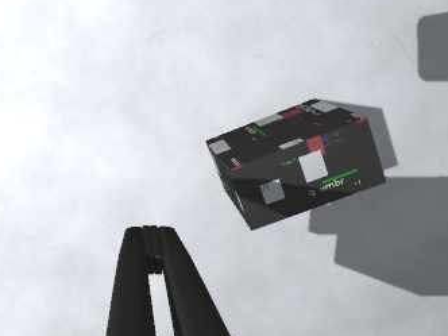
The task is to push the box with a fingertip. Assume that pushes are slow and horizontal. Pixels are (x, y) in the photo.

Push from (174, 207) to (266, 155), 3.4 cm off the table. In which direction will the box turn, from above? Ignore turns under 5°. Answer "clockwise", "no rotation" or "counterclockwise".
clockwise

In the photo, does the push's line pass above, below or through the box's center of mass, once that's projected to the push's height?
Above it

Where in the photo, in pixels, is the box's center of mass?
(285, 159)

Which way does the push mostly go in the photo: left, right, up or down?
right
